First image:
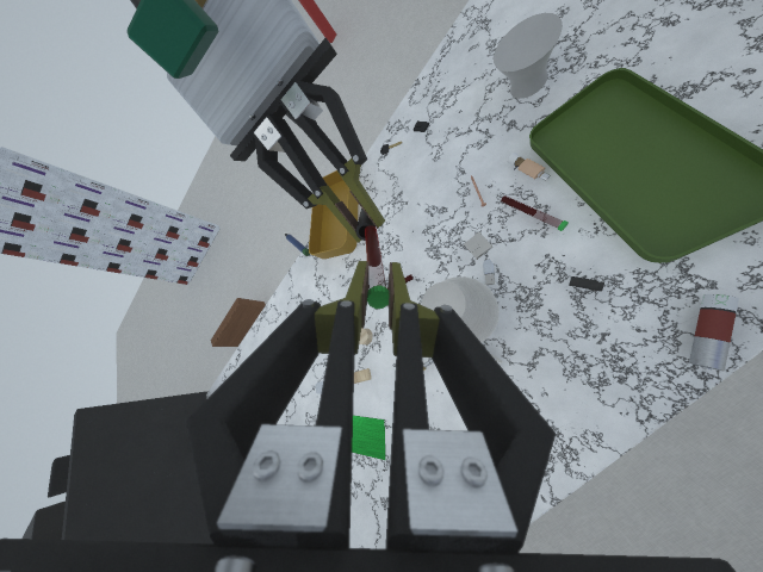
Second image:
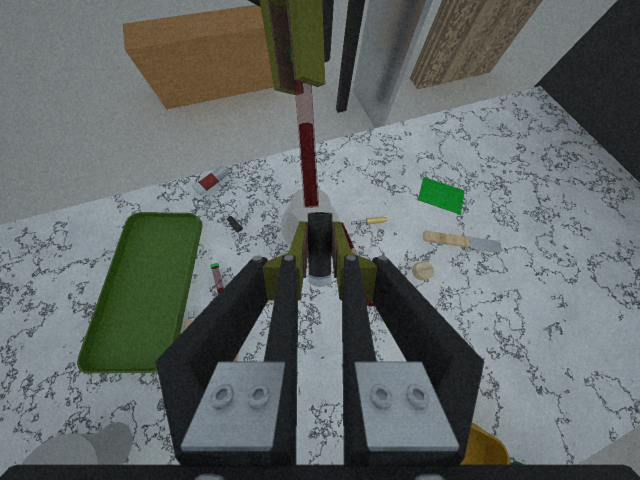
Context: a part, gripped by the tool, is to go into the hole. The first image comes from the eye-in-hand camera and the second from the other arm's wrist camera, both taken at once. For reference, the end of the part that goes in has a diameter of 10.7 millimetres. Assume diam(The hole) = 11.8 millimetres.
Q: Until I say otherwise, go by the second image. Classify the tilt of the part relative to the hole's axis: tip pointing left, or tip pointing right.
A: right

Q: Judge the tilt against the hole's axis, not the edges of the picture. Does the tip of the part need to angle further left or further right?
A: Further left

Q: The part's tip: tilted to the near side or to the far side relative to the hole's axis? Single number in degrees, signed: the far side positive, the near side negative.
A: -4

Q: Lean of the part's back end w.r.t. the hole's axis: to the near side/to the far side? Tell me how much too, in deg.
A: 4 deg to the far side

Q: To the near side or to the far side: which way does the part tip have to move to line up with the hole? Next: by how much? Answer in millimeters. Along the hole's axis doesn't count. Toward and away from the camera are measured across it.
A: 1.3 mm to the near side
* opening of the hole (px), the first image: (365, 232)
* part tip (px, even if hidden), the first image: (370, 230)
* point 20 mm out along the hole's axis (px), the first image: (363, 241)
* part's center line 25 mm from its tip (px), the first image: (372, 243)
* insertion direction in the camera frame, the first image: [0.01, -0.58, 0.82]
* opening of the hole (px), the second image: (320, 213)
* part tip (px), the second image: (311, 207)
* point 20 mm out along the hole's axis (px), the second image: (320, 183)
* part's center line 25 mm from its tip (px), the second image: (308, 169)
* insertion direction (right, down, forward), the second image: [0.00, 0.97, 0.24]
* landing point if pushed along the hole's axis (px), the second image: (311, 213)
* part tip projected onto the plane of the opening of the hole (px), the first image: (371, 229)
